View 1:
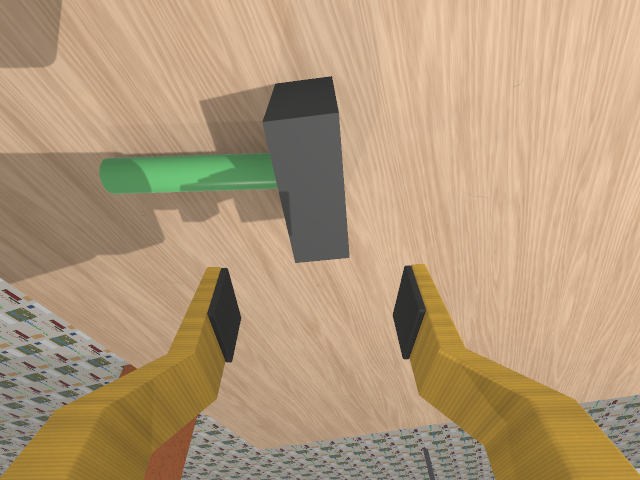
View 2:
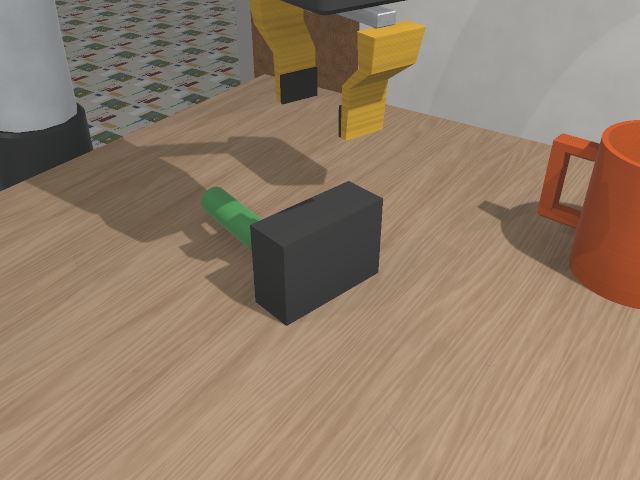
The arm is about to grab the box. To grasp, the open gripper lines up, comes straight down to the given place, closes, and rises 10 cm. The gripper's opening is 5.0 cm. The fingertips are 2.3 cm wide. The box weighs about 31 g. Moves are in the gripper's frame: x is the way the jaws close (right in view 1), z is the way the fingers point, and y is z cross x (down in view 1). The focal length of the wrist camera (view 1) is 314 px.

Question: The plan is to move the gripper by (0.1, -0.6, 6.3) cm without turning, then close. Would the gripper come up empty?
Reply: No.

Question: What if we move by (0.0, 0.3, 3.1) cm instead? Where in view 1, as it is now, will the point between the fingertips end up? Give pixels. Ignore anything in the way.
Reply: (316, 234)

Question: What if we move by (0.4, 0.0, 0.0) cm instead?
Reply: (328, 292)

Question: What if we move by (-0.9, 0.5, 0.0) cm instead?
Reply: (288, 304)

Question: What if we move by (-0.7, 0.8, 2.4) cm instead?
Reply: (297, 257)
